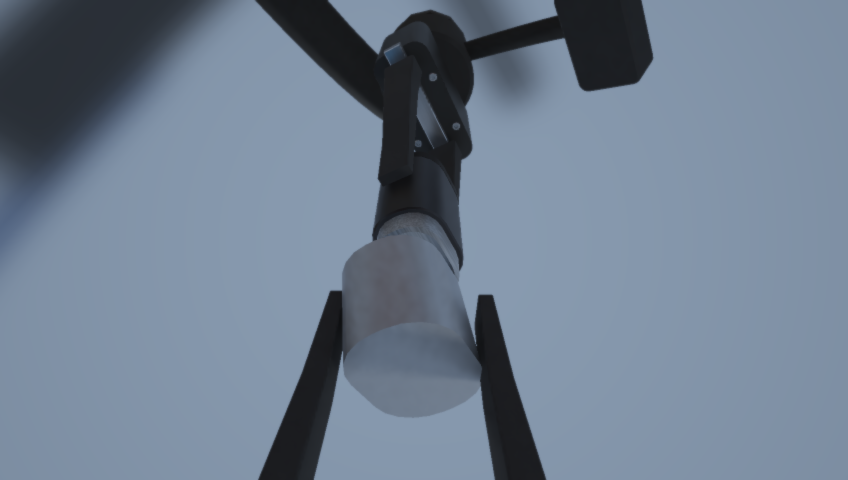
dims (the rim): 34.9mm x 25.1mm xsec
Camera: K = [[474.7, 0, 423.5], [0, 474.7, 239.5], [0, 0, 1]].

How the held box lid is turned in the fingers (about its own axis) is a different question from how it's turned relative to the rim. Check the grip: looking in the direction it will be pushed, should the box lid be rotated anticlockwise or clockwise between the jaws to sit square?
It should be rotated clockwise between the jaws.
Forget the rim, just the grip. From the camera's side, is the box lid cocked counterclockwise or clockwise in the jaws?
counterclockwise
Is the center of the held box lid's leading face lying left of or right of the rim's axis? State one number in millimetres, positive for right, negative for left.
-4.8
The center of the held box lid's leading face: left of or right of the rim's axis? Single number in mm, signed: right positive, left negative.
-4.8
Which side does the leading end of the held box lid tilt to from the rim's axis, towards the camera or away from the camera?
Towards
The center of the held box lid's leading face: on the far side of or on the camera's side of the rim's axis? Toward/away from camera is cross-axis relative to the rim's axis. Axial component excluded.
Camera's side
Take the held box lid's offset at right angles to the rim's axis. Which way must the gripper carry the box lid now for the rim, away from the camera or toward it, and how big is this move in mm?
Away from the camera, 9.6 mm.
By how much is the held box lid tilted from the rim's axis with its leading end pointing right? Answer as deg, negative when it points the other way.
-9
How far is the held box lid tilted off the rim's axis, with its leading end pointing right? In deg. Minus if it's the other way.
-9
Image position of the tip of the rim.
x=418, y=266
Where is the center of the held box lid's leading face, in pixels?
x=402, y=285
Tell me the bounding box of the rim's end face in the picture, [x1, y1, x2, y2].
[375, 226, 459, 301]
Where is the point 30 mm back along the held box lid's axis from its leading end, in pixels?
x=415, y=365
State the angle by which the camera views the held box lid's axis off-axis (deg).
45°
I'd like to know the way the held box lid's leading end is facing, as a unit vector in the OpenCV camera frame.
[-0.14, -0.63, 0.77]
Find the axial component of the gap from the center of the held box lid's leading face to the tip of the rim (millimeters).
21.2 mm
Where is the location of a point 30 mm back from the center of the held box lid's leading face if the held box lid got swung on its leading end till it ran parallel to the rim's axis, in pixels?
x=397, y=363
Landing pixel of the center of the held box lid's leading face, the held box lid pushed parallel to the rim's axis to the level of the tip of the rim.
x=405, y=244
